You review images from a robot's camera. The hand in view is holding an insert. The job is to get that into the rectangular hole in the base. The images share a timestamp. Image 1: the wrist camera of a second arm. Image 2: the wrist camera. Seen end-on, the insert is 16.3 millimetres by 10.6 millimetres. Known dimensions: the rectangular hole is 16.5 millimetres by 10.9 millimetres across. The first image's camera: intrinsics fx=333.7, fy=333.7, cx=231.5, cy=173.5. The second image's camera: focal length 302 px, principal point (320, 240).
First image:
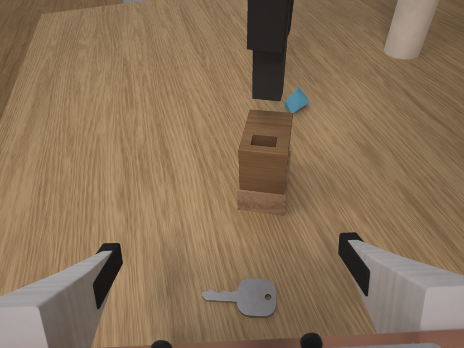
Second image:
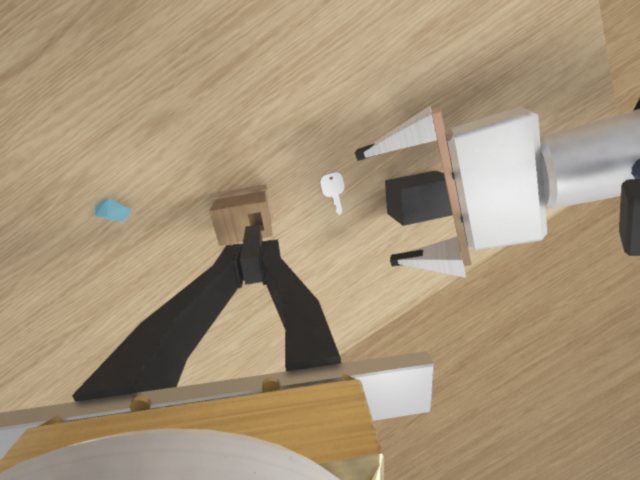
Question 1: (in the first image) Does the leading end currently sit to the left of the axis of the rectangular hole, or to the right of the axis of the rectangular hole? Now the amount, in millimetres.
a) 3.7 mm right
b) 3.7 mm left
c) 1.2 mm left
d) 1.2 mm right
d
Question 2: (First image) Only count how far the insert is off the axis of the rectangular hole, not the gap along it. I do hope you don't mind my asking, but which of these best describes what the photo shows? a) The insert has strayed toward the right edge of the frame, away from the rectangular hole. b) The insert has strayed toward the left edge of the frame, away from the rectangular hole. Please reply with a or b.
a
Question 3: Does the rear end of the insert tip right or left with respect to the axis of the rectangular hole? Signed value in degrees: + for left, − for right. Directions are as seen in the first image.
-0.3
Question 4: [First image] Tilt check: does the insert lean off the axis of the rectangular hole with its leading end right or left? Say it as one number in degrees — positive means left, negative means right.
0.3
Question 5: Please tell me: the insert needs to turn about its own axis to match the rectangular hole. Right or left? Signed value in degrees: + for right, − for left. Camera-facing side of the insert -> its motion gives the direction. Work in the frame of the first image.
2.9
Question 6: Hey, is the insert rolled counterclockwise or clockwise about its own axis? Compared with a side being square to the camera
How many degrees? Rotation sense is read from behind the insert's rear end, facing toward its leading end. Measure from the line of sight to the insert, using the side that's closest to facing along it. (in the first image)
8.4 deg clockwise
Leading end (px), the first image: (267, 95)
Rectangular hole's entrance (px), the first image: (264, 140)
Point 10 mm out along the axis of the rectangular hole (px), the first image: (264, 128)
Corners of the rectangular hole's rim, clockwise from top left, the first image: (252, 134), (277, 136), (275, 147), (250, 144)
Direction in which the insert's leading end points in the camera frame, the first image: [0.04, 0.70, 0.71]
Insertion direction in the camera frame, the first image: [0.04, 0.70, 0.71]
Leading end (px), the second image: (254, 235)
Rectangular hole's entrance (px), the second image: (256, 222)
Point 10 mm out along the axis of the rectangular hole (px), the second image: (255, 226)
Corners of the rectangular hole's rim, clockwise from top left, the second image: (247, 214), (260, 211), (264, 230), (251, 232)
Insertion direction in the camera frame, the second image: [-0.17, -0.37, 0.91]
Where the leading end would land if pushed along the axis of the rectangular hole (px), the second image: (255, 221)
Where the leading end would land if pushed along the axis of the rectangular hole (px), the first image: (265, 140)
